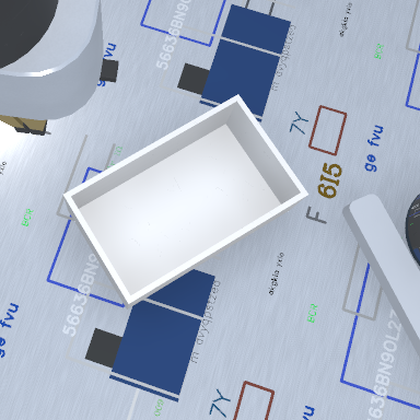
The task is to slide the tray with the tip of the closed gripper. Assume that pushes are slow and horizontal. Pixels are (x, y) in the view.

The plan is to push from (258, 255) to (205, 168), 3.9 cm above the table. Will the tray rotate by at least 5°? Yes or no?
Yes

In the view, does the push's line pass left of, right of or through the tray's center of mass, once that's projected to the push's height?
Right of it
